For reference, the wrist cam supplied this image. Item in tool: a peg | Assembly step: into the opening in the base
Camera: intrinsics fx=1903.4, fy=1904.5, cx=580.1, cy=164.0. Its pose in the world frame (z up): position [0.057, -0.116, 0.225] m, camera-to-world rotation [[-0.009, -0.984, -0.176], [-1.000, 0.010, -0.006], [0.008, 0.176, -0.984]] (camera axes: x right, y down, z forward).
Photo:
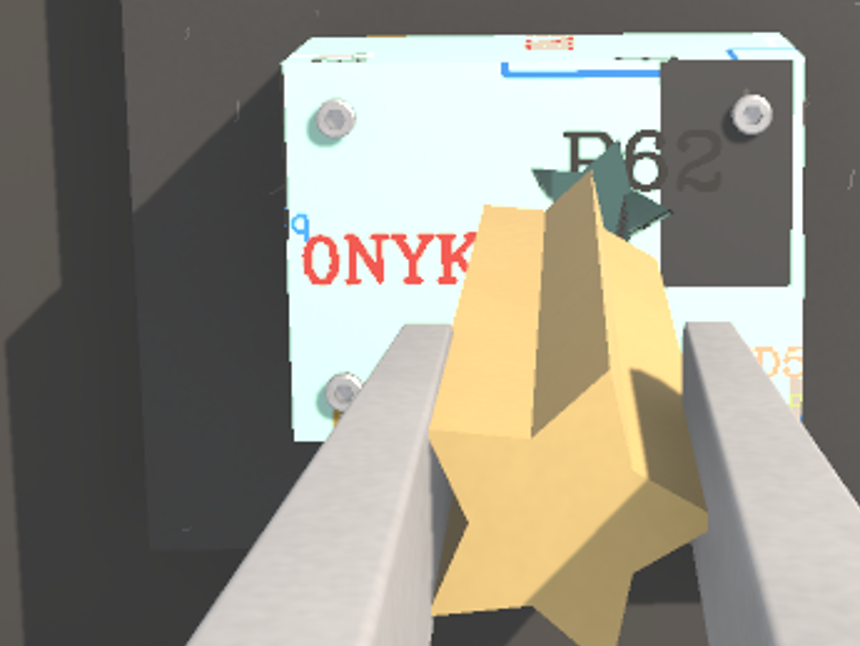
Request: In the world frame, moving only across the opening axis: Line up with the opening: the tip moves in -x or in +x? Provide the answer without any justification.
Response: -x

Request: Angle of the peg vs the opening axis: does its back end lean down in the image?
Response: no

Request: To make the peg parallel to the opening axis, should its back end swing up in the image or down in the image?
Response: down

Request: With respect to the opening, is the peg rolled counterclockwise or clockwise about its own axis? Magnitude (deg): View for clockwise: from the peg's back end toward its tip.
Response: 0°
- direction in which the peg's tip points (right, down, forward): [-0.01, -0.14, 0.99]

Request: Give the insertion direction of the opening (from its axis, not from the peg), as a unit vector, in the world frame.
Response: [0.00, 0.00, -1.00]

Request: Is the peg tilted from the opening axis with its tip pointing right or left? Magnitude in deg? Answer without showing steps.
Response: 0°
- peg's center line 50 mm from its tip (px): (560, 425)

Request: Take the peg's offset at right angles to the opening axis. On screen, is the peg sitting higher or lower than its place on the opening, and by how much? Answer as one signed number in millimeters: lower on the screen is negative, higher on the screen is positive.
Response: +4 mm

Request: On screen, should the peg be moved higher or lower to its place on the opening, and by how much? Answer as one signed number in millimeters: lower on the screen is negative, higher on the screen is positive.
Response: -4 mm
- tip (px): (561, 259)
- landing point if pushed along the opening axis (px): (562, 175)
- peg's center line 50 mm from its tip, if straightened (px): (559, 458)

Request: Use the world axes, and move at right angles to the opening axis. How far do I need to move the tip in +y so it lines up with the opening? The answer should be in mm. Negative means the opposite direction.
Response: -3

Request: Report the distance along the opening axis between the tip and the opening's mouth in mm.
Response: Can't tell exactly from nearly end-on: probably 23 to 43 mm. A side view would help.
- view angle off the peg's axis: 11°
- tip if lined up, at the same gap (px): (601, 305)
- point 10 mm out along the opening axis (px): (596, 233)

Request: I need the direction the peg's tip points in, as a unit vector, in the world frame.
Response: [-0.04, 0.00, -1.00]
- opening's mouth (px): (594, 213)

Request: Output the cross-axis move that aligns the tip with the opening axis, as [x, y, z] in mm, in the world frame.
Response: [-3.9, -3.3, 0.0]
